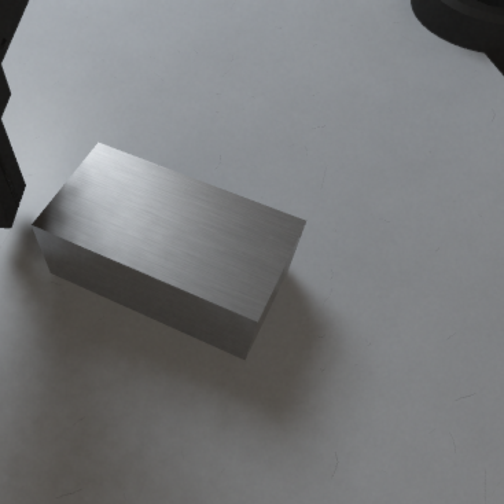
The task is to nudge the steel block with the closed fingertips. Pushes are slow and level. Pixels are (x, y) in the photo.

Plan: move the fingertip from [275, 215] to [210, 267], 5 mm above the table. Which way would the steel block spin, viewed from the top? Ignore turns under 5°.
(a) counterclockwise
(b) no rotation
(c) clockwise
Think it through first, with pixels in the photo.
In the photo, it goes mostly left.
The center of mass is at [170, 248]. Projected to the push's height, it's at [170, 265].
The push's line passes below the center of mass.
Pushing left, below the center of mass, turns it clockwise.
Answer: c
